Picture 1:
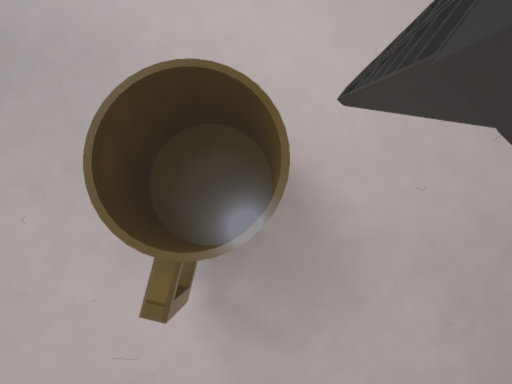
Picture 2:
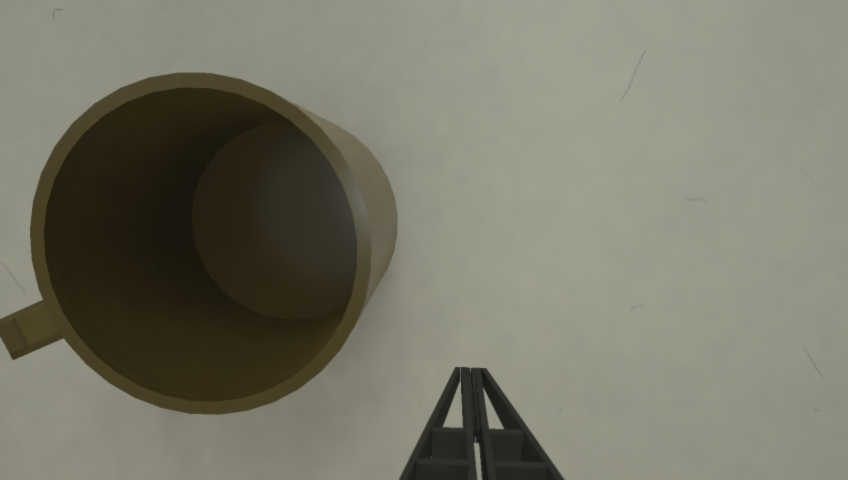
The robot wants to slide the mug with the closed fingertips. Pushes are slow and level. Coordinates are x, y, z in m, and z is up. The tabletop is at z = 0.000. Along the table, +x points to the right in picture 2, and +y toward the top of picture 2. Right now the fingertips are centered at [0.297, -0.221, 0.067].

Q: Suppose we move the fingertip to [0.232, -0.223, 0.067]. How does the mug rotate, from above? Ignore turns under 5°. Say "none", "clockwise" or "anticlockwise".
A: clockwise

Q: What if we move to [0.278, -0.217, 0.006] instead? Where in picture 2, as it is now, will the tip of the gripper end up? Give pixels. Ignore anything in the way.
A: [413, 306]

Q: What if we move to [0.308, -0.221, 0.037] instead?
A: [499, 341]

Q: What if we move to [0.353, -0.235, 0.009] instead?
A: [605, 355]

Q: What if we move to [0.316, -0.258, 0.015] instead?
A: [511, 418]

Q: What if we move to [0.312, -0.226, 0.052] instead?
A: [516, 373]

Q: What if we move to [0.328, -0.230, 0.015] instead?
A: [544, 348]

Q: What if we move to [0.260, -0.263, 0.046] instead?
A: [353, 474]

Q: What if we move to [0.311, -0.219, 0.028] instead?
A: [504, 329]
